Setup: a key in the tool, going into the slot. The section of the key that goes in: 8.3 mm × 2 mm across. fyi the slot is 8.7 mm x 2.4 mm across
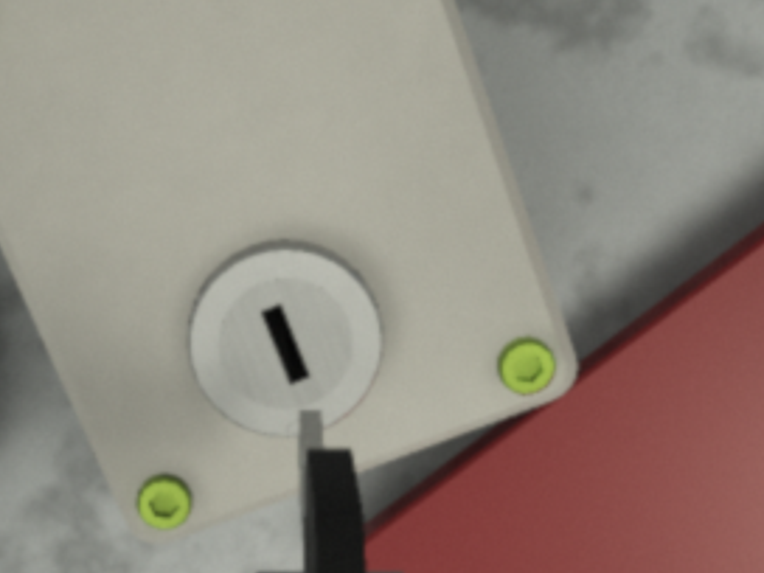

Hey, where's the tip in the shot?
(309, 441)
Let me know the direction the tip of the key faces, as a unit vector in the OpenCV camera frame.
[0.00, -0.34, 0.94]
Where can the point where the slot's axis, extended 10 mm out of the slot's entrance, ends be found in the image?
(287, 369)
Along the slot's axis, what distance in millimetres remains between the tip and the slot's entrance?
Hard to tell from nearly end-on: probably 15 to 33 mm. A side view would help.
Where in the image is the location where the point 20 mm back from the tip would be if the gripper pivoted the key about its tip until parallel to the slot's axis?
(316, 515)
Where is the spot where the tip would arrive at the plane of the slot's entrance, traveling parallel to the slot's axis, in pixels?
(303, 381)
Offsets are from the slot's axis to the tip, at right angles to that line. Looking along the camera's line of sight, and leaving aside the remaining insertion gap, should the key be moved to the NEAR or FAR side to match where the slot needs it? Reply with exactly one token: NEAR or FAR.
NEAR
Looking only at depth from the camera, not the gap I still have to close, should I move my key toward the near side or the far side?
Toward the near side.
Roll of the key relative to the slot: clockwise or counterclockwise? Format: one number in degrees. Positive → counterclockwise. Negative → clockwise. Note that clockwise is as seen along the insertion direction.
-22
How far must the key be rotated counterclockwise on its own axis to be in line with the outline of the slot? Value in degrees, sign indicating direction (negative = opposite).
22
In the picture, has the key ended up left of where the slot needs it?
No
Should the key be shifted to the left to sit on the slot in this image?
Yes
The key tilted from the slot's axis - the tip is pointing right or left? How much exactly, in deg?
0 degrees
